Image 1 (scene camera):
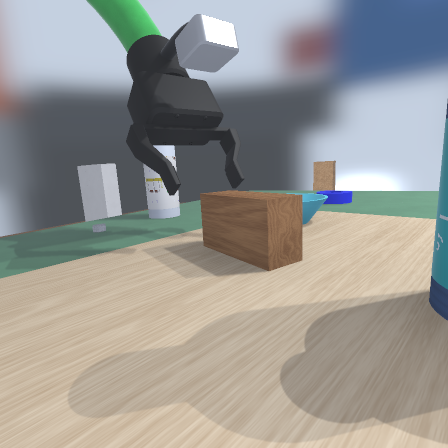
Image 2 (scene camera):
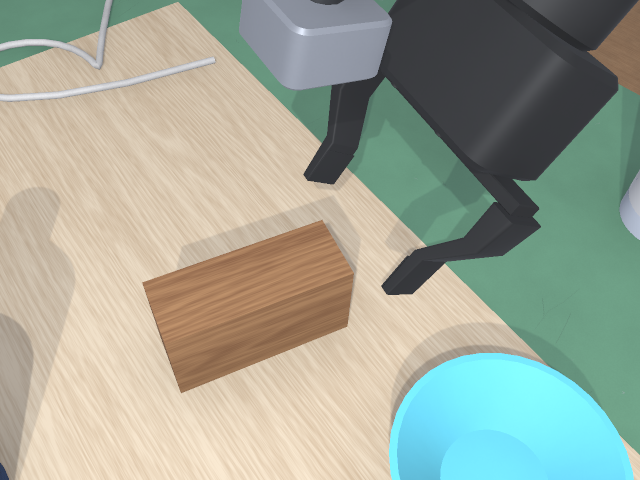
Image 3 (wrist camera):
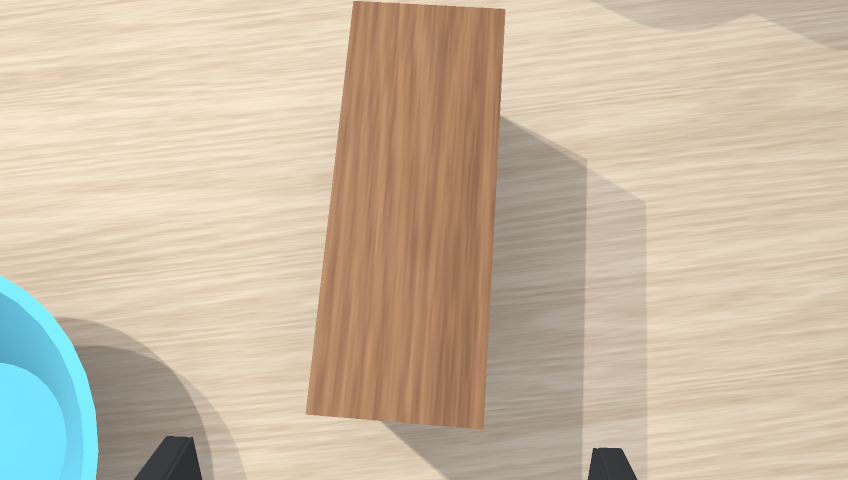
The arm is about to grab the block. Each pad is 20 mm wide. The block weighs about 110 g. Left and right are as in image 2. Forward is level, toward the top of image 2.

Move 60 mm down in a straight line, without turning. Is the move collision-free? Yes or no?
No
